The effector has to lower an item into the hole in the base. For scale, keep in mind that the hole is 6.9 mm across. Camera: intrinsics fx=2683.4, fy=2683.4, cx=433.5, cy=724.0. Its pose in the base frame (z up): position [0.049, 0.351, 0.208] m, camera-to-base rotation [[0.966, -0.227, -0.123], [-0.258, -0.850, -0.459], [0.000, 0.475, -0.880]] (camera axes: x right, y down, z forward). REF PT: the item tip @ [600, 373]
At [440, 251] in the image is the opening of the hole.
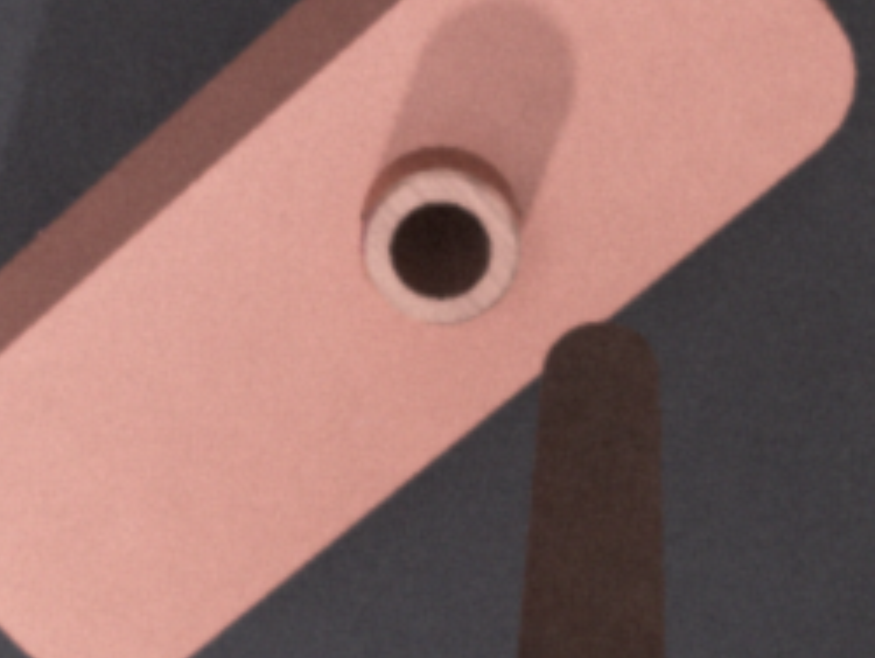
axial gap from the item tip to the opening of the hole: 32 mm
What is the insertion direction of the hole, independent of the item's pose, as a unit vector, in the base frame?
[0.00, 0.00, -1.00]
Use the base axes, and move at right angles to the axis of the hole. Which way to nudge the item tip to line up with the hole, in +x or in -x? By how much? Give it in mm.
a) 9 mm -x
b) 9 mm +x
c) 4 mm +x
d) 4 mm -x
a
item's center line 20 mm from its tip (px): [595, 518]
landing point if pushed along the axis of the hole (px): [574, 198]
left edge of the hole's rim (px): [389, 255]
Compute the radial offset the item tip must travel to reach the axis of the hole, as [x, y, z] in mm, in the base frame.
[-9.4, -1.2, 0.0]
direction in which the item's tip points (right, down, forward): [0.07, -0.47, 0.88]
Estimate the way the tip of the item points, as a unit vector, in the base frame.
[0.06, -0.02, -1.00]
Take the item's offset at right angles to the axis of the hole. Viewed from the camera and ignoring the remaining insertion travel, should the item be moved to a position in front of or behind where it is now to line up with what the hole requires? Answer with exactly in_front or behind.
behind
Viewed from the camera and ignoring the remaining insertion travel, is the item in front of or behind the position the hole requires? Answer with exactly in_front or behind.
in_front
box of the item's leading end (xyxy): [554, 328, 647, 416]
